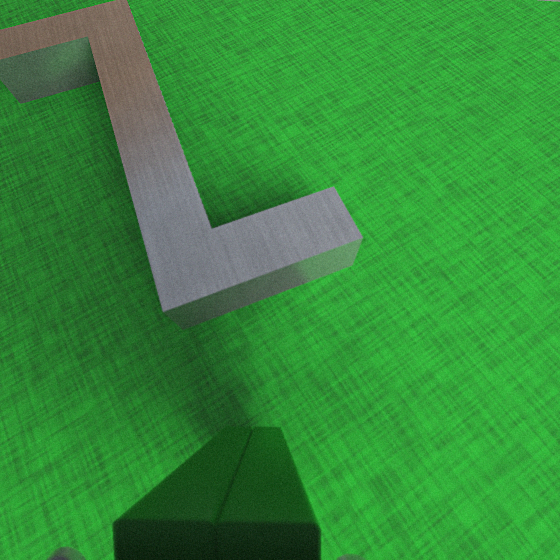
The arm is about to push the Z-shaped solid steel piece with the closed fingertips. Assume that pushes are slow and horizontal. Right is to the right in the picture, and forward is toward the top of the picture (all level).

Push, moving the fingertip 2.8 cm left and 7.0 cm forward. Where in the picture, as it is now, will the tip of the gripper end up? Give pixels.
(178, 227)

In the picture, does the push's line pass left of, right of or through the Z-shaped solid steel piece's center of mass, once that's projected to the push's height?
Through it

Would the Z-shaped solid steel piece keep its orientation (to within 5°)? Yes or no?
Yes

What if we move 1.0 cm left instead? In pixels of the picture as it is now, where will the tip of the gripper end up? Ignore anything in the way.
(217, 450)
